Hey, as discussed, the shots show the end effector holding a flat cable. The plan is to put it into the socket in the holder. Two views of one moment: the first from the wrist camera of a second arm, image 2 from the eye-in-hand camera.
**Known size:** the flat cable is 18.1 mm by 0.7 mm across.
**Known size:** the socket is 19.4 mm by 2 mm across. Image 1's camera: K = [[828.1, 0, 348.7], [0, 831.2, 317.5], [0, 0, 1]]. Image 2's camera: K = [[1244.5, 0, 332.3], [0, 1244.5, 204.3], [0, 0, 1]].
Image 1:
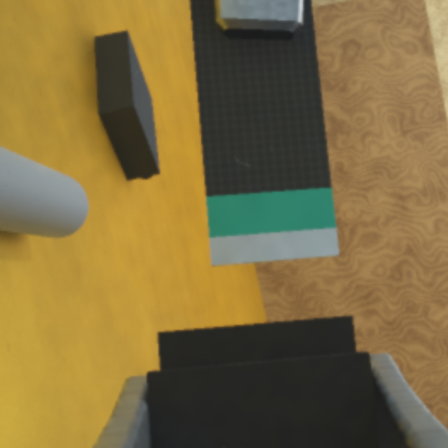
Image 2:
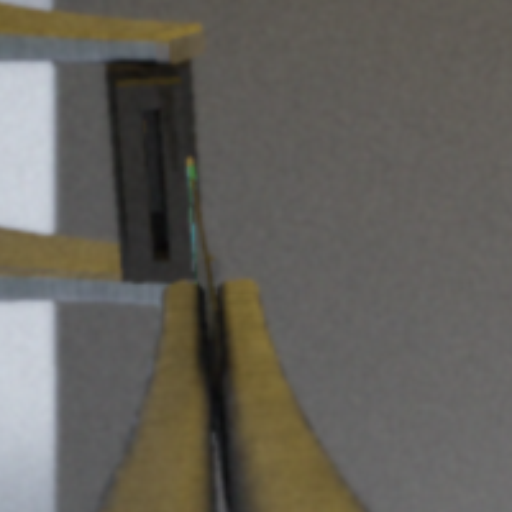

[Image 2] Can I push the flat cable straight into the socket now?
Not yet. Shift the flat cable 4 mm to the left and 3 mm toward the top of the picture. Then guide it straight in.
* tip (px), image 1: x=275, y=260
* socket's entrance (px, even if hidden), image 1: x=256, y=327
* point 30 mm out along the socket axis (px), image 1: x=238, y=115
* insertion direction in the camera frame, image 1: [0.10, 0.98, -0.15]
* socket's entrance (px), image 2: x=156, y=185
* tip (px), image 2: x=194, y=232
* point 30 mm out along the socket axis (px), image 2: x=154, y=257
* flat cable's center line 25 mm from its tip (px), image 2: x=204, y=301
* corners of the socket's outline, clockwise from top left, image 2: x=142, y=109, x=158, y=108, x=169, y=259, x=153, y=260
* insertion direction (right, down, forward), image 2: [-0.13, -0.26, 0.96]
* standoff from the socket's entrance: 10 mm
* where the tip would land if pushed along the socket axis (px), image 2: x=192, y=210
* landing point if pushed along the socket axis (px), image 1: x=282, y=330
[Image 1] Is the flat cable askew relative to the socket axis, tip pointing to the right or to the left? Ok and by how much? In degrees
0°
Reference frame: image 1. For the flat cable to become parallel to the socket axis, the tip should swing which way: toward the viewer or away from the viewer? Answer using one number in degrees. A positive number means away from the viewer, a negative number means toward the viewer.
1
